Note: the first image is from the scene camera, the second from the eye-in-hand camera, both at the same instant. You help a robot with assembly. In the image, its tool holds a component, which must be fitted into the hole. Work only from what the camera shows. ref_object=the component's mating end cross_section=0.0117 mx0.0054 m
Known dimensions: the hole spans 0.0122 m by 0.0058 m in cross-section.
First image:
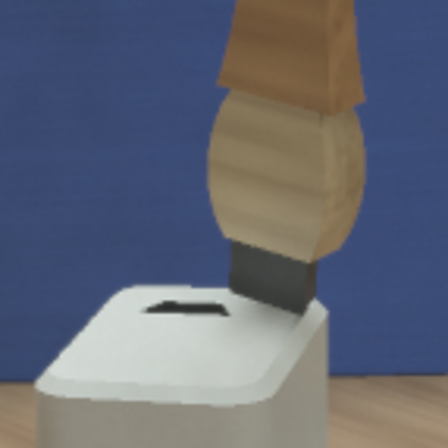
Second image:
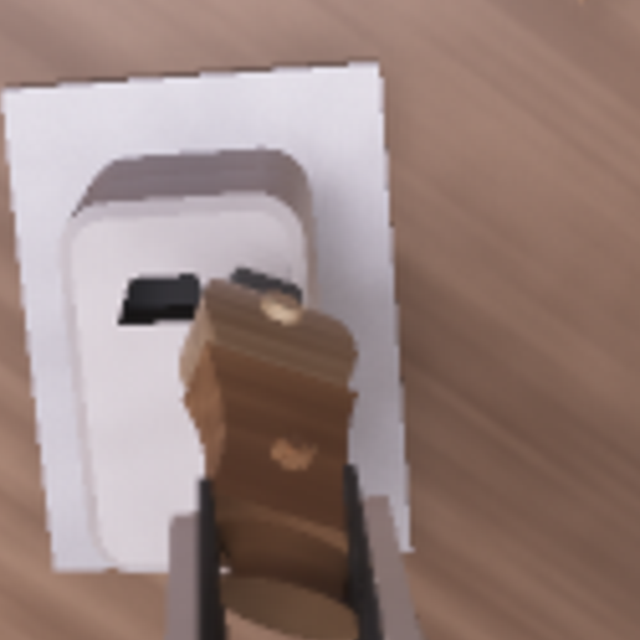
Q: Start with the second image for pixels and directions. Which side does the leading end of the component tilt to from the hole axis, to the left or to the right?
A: left

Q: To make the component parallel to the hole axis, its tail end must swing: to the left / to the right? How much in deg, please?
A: left, 7 degrees

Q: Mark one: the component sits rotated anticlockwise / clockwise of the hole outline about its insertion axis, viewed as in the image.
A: clockwise

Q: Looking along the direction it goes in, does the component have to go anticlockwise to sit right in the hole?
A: Yes

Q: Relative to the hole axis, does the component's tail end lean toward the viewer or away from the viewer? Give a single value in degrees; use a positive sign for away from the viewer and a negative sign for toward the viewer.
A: +5

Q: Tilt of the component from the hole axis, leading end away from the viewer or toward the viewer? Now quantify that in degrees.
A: toward, 5 degrees

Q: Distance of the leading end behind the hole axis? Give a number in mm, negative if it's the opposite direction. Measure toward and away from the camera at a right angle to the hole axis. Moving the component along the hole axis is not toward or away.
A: -4.3

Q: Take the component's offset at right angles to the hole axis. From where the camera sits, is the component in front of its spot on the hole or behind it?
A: in front
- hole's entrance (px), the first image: (188, 308)
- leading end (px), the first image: (278, 298)
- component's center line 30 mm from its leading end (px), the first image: (291, 75)
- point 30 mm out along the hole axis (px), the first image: (185, 78)
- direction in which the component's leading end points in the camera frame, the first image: [0.03, 0.90, 0.43]
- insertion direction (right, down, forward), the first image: [0.06, 0.95, 0.30]
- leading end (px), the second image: (261, 294)
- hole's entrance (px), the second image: (165, 299)
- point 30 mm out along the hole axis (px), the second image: (136, 377)
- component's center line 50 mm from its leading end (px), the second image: (279, 495)
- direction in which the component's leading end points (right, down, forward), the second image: [-0.04, -0.35, 0.94]
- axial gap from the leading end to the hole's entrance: 1.7 mm
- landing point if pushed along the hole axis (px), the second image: (262, 291)
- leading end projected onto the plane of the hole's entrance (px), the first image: (278, 311)
